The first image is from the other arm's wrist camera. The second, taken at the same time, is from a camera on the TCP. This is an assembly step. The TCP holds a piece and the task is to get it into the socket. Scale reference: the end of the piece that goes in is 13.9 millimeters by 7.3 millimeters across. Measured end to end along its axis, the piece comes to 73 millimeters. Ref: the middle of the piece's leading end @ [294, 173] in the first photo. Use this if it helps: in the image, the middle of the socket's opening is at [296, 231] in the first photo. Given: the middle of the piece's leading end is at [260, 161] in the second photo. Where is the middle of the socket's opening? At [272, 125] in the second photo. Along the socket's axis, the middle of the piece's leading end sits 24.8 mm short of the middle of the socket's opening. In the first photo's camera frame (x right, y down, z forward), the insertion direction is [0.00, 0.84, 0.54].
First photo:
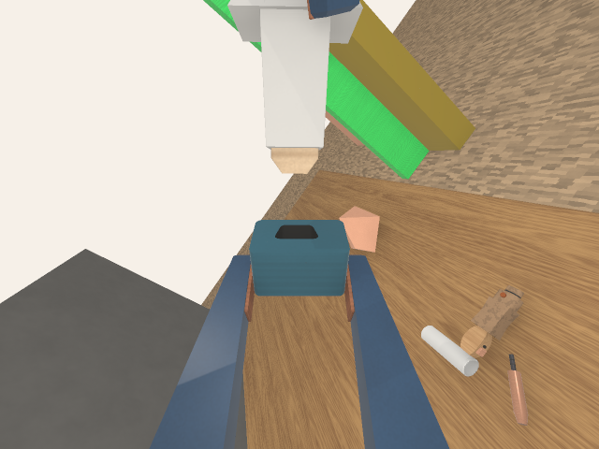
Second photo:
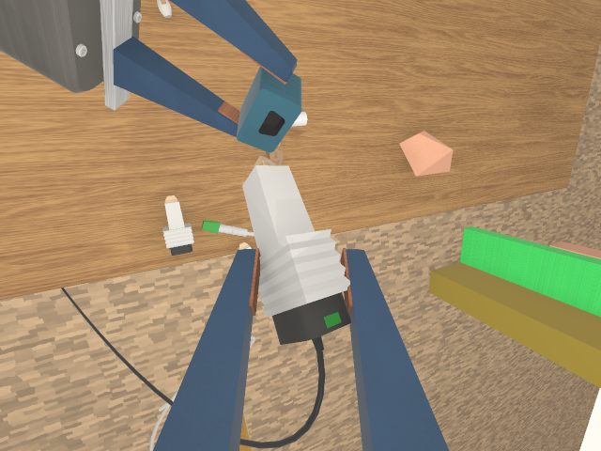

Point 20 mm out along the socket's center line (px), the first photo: [296, 181]
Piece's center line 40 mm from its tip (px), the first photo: [295, 27]
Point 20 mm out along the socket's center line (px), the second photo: [270, 157]
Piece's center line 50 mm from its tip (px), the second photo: [295, 271]
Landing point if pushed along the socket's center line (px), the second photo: [264, 120]
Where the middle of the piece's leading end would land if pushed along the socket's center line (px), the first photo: [295, 238]
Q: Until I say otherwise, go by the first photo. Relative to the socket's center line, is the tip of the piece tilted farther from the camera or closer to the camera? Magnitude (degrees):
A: Closer, 21°
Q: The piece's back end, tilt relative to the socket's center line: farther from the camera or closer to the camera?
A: Farther
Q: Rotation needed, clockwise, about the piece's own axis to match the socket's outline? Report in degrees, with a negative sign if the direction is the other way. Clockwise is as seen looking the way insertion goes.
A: +1
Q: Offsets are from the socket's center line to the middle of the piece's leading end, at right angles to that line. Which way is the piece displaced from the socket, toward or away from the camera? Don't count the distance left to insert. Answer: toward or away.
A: toward
